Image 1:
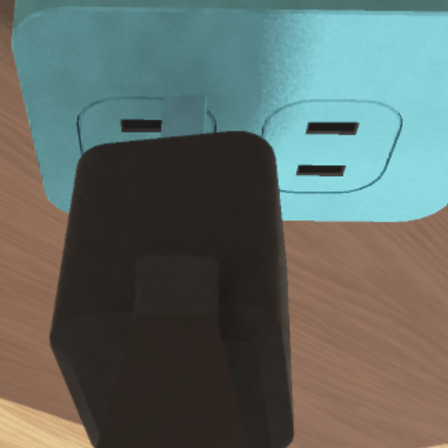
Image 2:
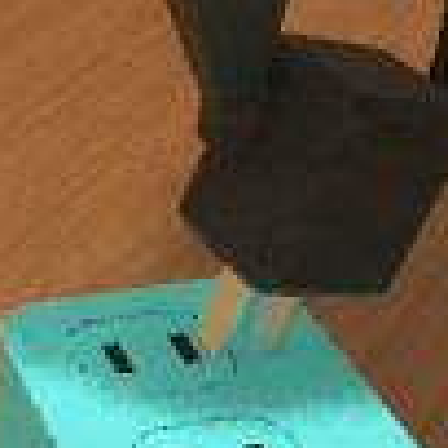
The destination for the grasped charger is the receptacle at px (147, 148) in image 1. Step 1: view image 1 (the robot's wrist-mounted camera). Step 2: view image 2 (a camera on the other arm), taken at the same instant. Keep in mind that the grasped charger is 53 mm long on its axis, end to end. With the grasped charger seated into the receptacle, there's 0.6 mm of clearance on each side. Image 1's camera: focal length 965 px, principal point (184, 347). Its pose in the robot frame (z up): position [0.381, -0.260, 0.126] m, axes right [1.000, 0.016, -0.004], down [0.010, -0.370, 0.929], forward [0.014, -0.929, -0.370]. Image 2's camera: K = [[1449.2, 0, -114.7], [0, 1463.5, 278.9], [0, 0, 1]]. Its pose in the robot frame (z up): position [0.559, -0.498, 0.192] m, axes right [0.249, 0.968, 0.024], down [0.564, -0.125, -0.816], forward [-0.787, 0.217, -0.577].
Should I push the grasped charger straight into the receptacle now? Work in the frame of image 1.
No. Swing the grasped charger's back end 2° right and 17° away from the camera, pivoting on its tip. Turn it 10° clockwise, as seen from its back end. Move the grasped charger 7.1 mm left and 11.5 mm away from the camera. Then slide it straight in.
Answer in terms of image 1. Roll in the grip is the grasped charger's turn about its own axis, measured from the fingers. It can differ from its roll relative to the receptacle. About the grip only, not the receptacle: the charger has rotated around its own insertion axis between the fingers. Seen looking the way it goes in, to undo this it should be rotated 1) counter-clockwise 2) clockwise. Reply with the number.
2
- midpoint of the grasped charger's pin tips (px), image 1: (191, 131)
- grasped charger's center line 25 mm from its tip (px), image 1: (185, 247)
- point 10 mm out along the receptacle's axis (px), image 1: (146, 200)
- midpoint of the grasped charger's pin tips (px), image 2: (233, 348)
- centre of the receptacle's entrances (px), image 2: (151, 352)
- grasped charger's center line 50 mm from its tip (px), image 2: (362, 84)
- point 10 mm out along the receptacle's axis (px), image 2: (159, 306)
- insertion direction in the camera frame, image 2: [-0.02, 0.82, 0.58]
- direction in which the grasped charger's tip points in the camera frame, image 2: [-0.30, 0.84, 0.46]
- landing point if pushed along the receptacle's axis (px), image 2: (228, 368)
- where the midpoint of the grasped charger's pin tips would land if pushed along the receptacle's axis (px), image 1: (191, 107)
